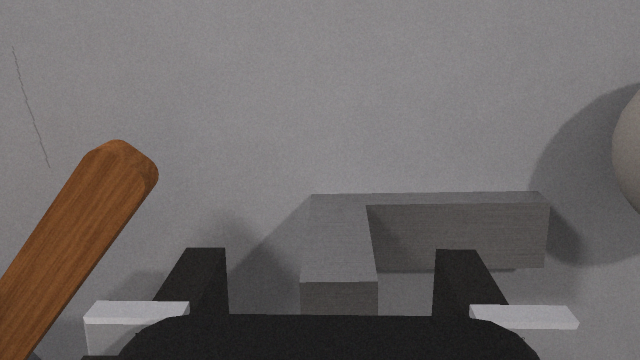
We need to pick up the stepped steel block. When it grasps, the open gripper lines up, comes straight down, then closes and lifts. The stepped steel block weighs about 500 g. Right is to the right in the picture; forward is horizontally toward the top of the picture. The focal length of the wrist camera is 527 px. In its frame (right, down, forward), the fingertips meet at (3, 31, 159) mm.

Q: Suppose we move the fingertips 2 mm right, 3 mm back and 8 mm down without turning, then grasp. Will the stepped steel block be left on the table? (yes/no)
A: no
